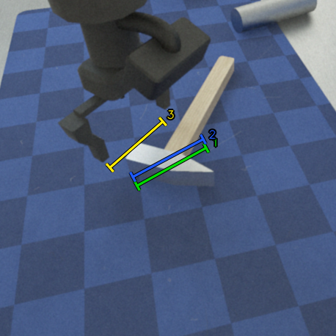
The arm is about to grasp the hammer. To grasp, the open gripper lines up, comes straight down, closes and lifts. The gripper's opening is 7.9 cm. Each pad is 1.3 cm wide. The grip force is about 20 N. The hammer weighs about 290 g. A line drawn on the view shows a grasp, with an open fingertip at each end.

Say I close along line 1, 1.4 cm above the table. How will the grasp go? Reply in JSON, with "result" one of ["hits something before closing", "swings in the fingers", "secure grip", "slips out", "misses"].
{"result": "secure grip"}
